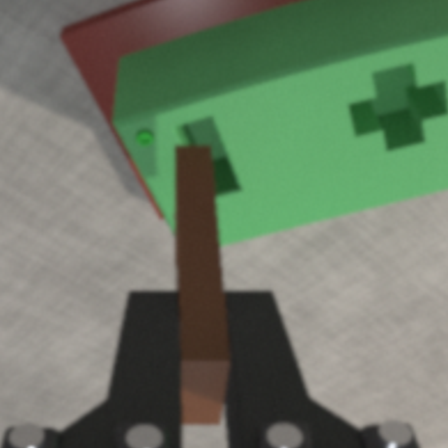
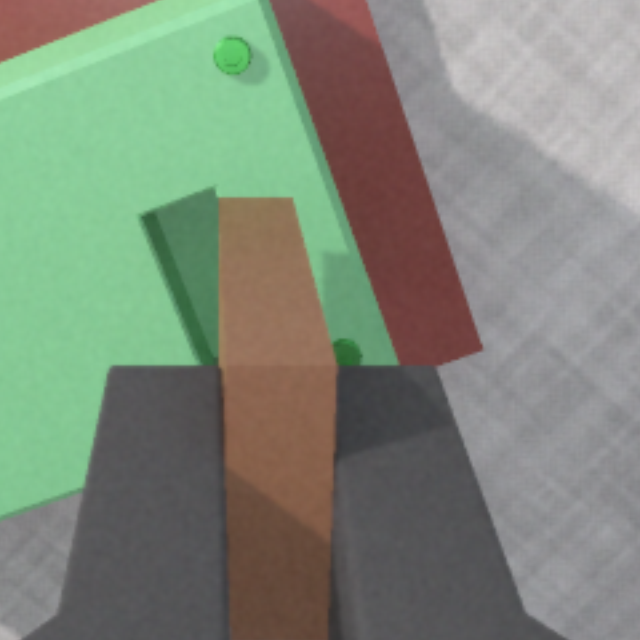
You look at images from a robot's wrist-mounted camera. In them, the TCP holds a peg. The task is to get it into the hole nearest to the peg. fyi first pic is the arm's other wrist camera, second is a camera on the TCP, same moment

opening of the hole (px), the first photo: (208, 160)
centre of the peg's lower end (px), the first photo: (191, 182)
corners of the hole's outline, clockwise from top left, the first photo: (174, 128), (210, 116), (240, 189), (207, 199)
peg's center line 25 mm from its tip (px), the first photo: (196, 265)
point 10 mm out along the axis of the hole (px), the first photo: (211, 188)
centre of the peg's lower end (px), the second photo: (254, 297)
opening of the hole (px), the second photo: (214, 297)
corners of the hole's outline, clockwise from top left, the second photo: (141, 217), (214, 189), (285, 374), (214, 399)
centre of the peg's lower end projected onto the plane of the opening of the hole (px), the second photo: (252, 281)
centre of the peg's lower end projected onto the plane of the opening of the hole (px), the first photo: (190, 165)
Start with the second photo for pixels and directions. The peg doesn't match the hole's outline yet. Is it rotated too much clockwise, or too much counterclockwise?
It's rotated too much clockwise.
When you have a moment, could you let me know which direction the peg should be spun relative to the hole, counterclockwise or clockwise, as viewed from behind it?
Counterclockwise
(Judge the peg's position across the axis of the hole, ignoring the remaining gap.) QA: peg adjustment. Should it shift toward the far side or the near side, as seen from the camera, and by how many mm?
Far side, 1.4 mm
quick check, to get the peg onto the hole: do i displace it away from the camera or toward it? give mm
away from the camera, 1.4 mm
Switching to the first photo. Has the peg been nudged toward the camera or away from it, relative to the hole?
Away from it
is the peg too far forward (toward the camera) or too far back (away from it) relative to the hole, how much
too far back, 1.4 mm
